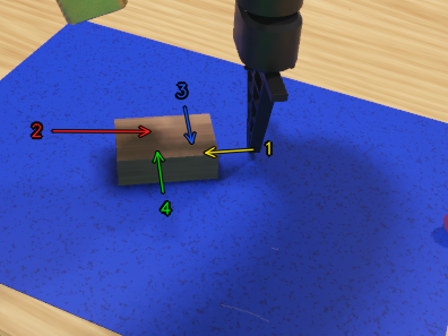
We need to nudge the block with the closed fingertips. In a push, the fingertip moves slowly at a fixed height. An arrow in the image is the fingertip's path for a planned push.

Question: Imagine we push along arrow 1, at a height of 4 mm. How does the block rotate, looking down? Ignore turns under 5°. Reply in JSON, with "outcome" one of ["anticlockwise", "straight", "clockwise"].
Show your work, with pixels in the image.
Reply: The push goes from (253, 149) to (205, 152).
In the image, it goes mostly left.
The center of mass is at (165, 148). Projected to the push's height, it's at (165, 156).
The push's line passes through the center of mass.
Pushing left, through the center of mass, slides it with almost no turn.
Answer: {"outcome": "straight"}
